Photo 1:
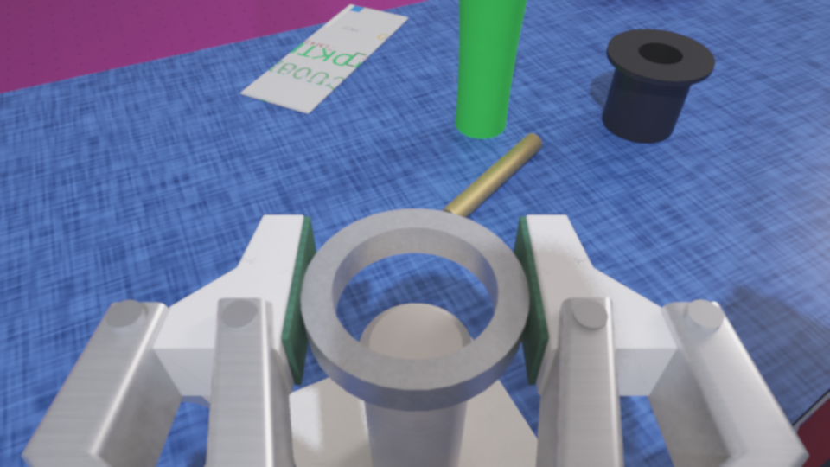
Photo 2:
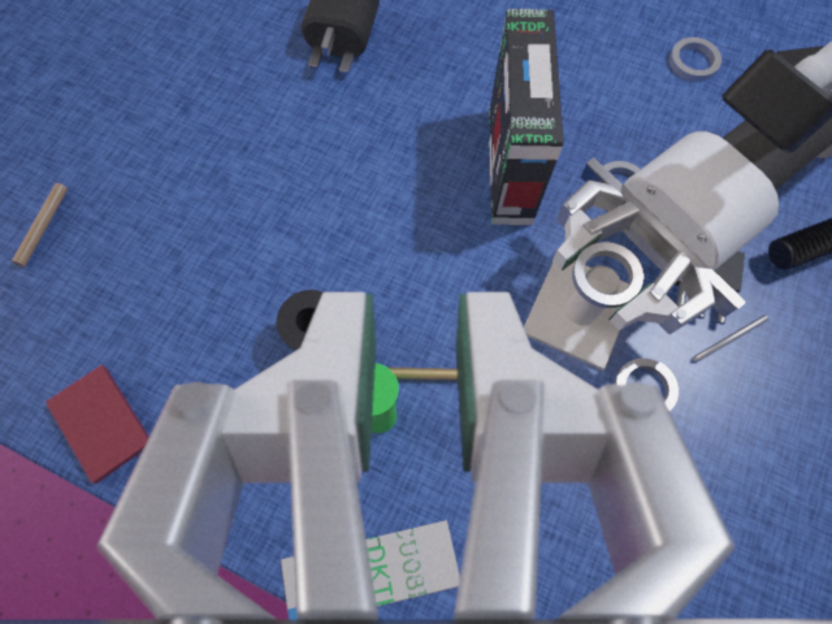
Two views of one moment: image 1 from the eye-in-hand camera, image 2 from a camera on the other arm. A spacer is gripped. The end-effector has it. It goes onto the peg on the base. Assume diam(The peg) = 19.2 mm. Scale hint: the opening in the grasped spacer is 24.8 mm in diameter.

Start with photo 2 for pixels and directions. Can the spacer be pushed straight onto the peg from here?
Yes. It's lined up and straight, so push it straight on.
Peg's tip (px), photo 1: [415, 343]
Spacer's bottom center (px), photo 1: [414, 311]
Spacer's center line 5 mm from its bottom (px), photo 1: [415, 292]
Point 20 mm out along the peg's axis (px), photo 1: [416, 263]
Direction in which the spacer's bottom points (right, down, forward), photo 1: [0.00, 0.69, 0.72]
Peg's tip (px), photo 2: [603, 280]
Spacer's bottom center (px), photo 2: [605, 277]
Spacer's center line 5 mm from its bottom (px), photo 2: [608, 273]
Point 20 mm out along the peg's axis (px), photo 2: [615, 264]
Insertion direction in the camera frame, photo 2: [0.00, 0.35, 0.94]
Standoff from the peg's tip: 6.6 mm
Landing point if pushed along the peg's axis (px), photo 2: [601, 282]
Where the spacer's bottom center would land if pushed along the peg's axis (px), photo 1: [414, 335]
